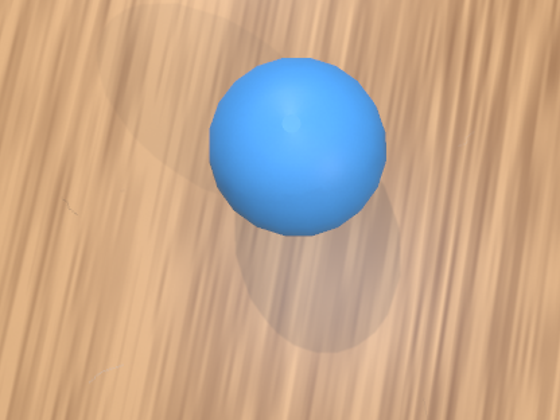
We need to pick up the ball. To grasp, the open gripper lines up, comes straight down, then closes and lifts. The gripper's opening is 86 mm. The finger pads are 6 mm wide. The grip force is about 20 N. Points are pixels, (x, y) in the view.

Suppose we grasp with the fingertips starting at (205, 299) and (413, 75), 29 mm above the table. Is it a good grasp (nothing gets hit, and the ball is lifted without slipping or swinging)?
Yes
